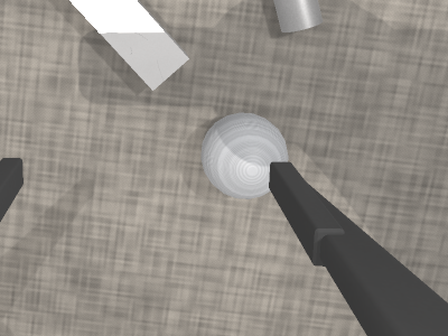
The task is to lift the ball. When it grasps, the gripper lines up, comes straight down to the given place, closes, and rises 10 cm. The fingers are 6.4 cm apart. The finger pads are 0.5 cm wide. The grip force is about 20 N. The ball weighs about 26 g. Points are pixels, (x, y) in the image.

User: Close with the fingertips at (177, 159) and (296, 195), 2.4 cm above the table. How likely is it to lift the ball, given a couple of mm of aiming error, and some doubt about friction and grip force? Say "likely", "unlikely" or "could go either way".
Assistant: could go either way
